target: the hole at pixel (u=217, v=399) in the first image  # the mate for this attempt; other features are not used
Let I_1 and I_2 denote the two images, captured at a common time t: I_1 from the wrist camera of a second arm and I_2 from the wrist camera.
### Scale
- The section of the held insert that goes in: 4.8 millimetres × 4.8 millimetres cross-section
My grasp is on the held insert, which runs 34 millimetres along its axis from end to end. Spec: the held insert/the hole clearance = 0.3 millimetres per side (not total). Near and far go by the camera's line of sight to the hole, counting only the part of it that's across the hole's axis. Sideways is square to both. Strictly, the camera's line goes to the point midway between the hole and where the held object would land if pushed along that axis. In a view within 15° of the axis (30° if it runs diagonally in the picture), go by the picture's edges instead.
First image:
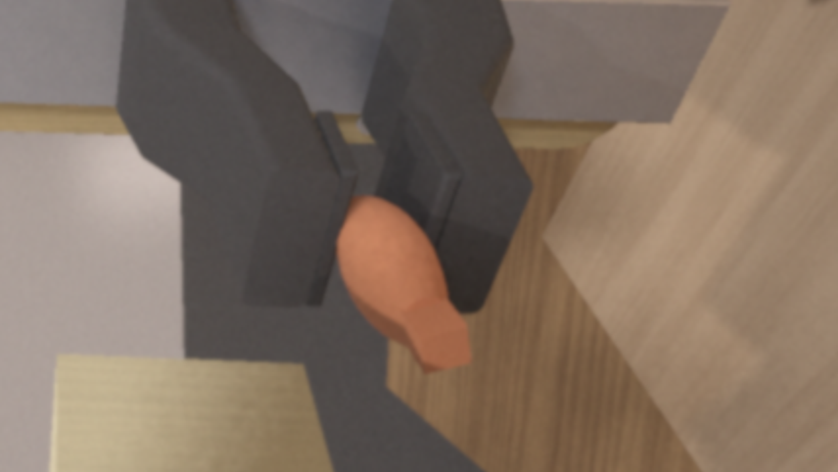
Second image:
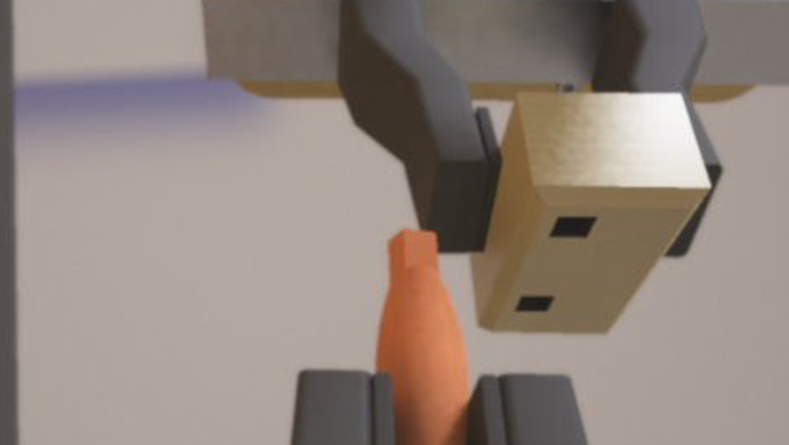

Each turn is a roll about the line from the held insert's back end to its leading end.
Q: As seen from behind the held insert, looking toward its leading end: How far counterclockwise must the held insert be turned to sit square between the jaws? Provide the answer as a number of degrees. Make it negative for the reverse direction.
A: +20

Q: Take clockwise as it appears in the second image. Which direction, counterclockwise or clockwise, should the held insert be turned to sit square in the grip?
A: counterclockwise

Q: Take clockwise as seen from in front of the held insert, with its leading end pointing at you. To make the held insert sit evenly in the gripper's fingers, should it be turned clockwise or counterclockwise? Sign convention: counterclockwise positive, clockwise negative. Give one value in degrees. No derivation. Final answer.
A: -20

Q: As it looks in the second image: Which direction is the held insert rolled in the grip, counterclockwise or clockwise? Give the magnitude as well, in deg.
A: clockwise, 20°
